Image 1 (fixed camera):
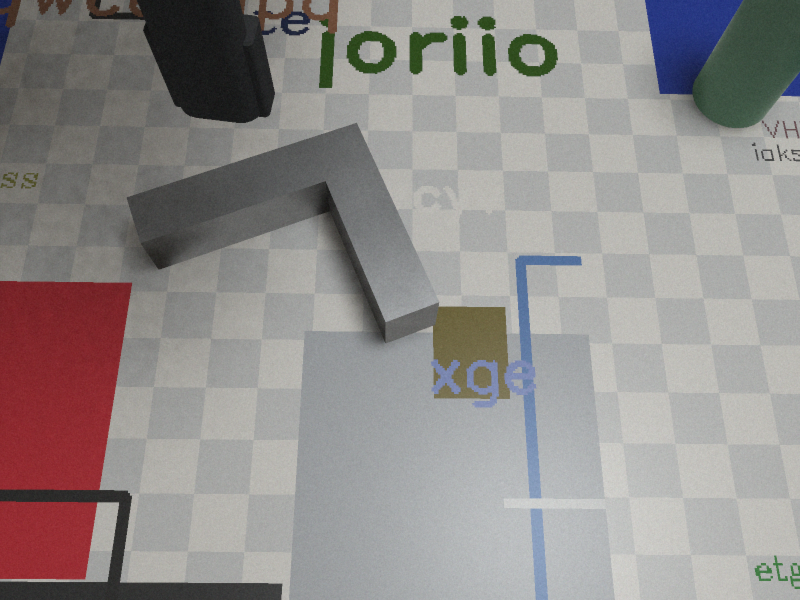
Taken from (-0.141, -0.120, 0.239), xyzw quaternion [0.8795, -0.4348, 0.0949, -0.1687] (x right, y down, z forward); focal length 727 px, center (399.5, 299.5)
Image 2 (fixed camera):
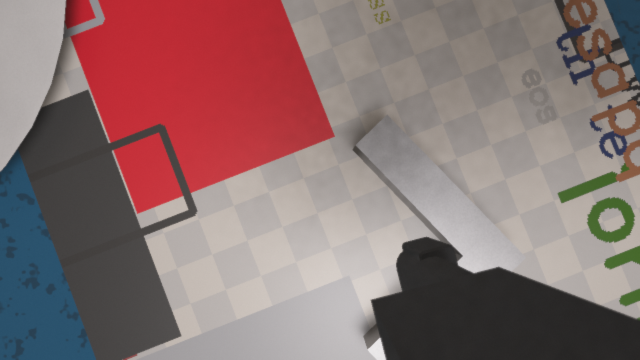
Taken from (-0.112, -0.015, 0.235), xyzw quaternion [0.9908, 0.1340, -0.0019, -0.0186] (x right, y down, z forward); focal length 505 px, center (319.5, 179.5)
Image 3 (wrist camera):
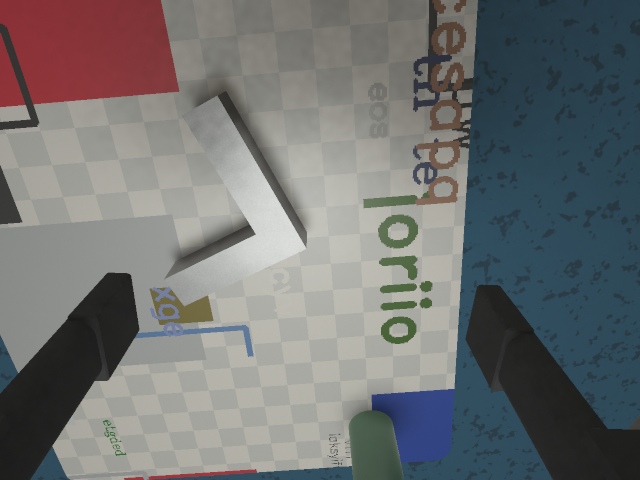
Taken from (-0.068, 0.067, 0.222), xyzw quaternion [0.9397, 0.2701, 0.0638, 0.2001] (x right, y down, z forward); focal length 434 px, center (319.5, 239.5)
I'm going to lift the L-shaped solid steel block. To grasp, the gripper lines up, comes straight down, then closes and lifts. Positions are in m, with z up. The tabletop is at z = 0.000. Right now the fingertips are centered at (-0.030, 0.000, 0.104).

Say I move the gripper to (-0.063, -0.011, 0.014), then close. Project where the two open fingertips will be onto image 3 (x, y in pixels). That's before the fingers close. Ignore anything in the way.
(133, 191) and (347, 199)

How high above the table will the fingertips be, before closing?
0.014 m

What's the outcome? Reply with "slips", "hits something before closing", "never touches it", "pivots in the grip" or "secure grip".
secure grip
